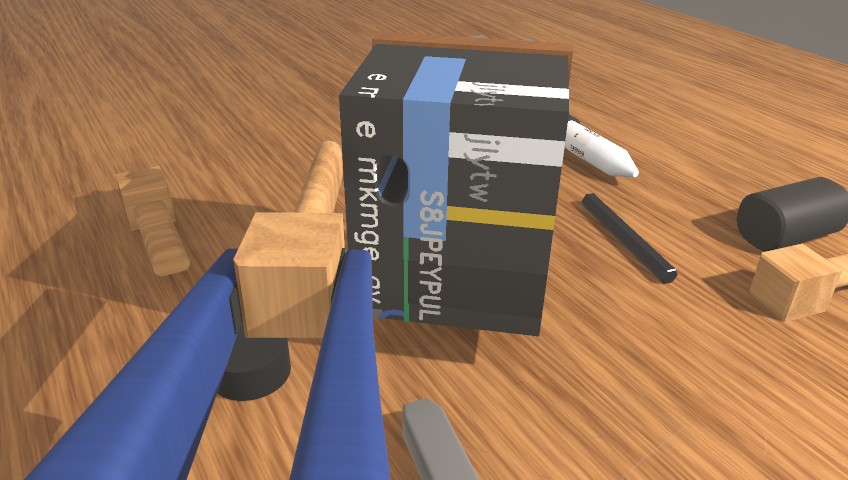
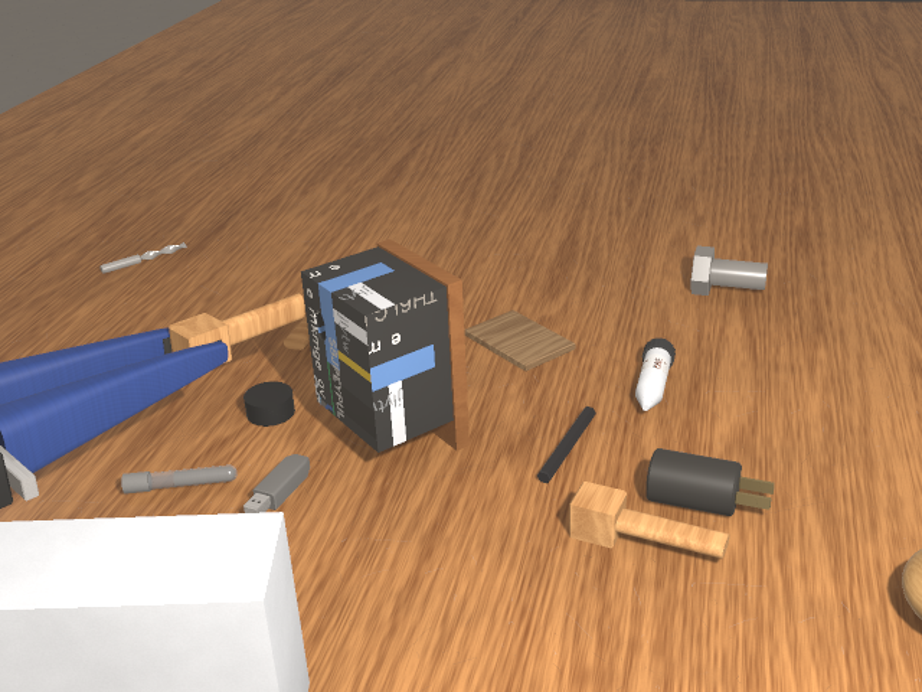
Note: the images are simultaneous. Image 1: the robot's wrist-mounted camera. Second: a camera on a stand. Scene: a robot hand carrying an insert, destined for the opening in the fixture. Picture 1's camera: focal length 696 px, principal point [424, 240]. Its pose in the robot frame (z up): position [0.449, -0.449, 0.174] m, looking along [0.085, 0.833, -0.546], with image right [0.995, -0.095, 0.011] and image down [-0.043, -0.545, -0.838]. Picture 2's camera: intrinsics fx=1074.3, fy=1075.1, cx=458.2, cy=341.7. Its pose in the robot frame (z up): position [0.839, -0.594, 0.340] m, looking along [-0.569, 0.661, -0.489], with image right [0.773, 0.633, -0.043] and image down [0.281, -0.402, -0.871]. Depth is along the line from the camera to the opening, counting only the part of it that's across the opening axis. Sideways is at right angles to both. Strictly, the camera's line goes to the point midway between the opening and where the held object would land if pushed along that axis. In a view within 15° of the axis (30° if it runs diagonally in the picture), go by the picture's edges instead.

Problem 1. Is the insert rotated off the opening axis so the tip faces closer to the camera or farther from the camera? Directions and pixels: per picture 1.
Farther

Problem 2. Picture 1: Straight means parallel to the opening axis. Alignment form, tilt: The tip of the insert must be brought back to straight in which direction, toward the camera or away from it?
The tip must be brought back 7° toward the camera.

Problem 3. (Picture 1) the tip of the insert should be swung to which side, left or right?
right

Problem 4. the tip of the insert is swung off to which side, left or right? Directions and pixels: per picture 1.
left

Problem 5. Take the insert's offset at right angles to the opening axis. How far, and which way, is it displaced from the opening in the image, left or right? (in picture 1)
19.0 mm left

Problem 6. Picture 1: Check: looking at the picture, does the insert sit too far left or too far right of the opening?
Too far left
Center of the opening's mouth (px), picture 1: [392, 181]
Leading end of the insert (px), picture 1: [330, 162]
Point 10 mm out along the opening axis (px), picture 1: [385, 197]
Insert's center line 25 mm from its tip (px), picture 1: [318, 199]
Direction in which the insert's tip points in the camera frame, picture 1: [0.01, -0.50, 0.87]
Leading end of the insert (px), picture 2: [300, 305]
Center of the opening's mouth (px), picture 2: [320, 326]
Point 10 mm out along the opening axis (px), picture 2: [303, 332]
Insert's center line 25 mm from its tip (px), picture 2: [261, 320]
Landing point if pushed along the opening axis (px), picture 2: [301, 305]
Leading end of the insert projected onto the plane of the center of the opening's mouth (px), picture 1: [330, 161]
